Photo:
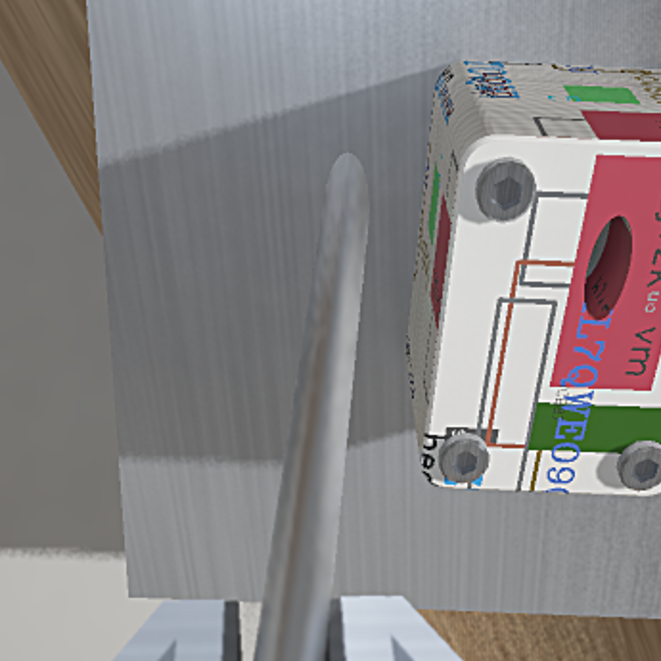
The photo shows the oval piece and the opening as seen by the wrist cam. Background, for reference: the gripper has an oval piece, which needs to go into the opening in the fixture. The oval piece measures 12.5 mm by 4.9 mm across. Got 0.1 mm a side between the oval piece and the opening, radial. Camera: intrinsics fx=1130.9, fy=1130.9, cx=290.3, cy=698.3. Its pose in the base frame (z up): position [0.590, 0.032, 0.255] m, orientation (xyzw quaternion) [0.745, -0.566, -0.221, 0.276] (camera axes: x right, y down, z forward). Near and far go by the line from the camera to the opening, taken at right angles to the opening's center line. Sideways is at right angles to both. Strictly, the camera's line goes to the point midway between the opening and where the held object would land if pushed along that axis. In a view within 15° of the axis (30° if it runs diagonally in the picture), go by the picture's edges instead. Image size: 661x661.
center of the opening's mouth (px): [607, 269]
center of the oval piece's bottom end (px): [346, 211]
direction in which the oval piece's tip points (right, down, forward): [0.09, -0.76, 0.64]
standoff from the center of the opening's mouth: 12 mm
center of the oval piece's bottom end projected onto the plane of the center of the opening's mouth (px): [344, 176]
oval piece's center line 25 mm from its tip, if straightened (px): [352, 304]
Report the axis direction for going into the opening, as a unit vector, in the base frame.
[0.00, 0.00, -1.00]
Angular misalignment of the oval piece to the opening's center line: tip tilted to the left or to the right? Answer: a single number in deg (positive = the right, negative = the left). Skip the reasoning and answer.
7
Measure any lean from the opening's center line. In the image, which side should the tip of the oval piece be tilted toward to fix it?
Left
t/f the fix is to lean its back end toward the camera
true
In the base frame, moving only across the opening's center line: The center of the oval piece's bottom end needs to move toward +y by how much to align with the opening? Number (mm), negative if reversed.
-34
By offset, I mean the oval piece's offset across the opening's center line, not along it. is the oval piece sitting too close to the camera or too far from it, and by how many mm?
too close to the camera, 22 mm
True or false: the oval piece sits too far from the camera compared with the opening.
False
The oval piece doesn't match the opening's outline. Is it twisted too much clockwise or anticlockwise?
anticlockwise
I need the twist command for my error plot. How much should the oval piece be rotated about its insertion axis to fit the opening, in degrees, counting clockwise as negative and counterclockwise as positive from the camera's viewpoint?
-3°
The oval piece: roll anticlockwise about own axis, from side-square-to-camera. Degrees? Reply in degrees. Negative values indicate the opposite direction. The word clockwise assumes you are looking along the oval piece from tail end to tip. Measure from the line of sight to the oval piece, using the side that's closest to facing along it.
6
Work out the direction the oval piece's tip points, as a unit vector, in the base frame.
[0.16, -0.04, -0.99]
